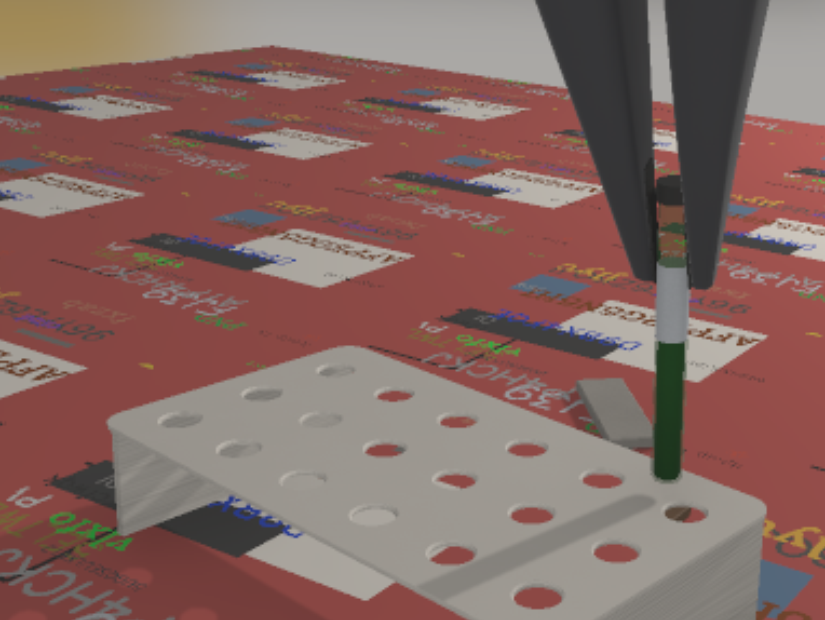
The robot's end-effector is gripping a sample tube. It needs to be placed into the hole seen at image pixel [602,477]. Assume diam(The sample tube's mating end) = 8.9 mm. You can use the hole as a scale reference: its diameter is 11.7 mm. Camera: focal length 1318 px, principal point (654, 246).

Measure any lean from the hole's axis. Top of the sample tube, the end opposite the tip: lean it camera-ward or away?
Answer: Away
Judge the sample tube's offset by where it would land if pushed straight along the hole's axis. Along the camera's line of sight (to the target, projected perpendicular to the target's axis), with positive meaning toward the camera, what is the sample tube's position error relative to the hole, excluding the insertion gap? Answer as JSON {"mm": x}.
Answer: {"mm": 6.0}
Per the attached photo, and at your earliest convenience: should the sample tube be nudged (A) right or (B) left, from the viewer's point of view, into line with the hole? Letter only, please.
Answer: B
